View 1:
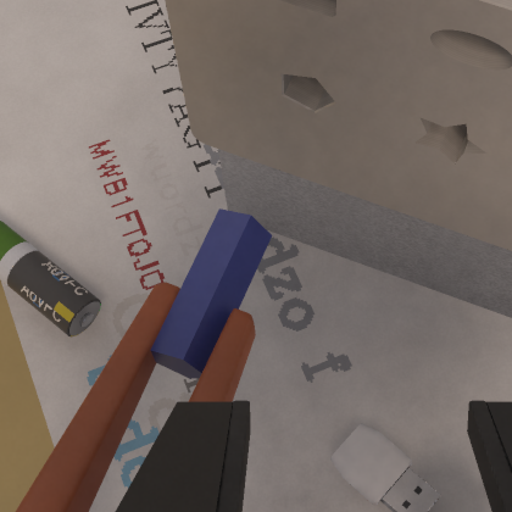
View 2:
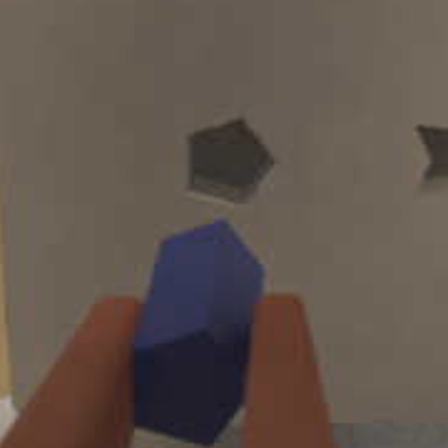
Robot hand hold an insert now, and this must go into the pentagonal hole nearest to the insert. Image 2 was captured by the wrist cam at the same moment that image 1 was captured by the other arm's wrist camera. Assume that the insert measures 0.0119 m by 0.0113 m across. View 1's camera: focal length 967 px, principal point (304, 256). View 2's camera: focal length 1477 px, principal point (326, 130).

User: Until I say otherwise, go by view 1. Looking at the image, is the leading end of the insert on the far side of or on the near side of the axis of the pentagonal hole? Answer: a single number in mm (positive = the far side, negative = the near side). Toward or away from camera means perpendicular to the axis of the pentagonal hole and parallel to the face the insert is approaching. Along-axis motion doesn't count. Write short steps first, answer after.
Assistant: View 1: tip at (243, 225), pentagonal hole at (306, 93)
View 2: tip at (208, 269), pentagonal hole at (227, 163)
Let g be the gap along the axis, d the offset away from view 1's camera, and s the offset to the right in view 1
s ≈ 0.0 mm
In view 1 it looks 29.2 mm out along the axis: 0.85 g + 0.52 d = 29.2
In view 2 it looks 12.0 mm out along the axis: 0.28 g + 0.96 d + 0.05 s = 12.0
Solving: g = 32.5 mm, d = 3.0 mm
Answer: +3.0

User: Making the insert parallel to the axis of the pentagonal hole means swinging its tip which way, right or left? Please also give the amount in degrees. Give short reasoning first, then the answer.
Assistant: Tip at (243, 225)
30 mm back along its center line: (181, 356)
If it were straight, that would be at (181, 356)
The difference has a component of 0.0 px left
At about 5.28 px/mm, that's 0.0 / 5.28 = 0.0 mm
Its back end leans asin(0.0 / 30) = 0° that way
Answer: 0°

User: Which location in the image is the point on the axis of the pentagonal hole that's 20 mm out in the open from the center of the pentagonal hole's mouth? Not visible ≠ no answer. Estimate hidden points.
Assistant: (269, 169)

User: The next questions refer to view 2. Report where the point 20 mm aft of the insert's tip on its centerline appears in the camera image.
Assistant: (196, 338)

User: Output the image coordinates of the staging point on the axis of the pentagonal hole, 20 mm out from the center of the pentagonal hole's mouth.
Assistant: (219, 209)

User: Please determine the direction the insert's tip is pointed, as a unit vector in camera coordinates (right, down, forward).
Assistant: [-0.02, -0.25, 0.97]

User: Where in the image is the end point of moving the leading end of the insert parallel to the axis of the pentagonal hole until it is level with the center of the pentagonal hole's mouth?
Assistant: (222, 185)

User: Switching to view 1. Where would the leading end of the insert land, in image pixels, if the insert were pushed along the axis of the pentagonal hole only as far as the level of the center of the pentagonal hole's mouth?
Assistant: (302, 99)
